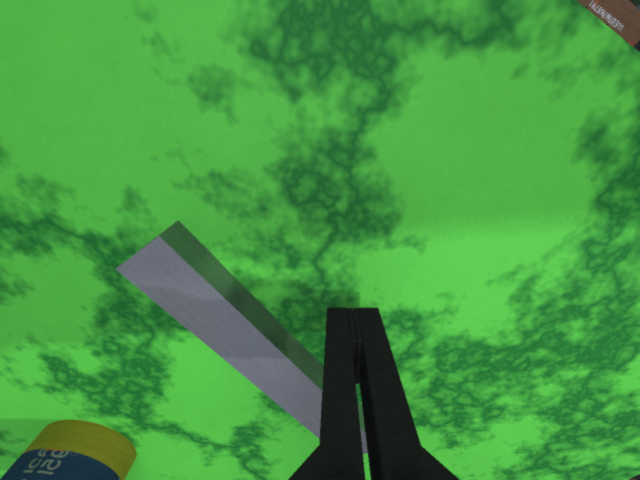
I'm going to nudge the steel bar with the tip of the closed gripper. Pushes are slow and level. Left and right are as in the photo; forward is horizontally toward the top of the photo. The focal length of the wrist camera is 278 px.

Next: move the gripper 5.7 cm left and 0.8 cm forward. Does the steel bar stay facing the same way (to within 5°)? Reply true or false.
false

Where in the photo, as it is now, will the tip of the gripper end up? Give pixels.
[208, 312]
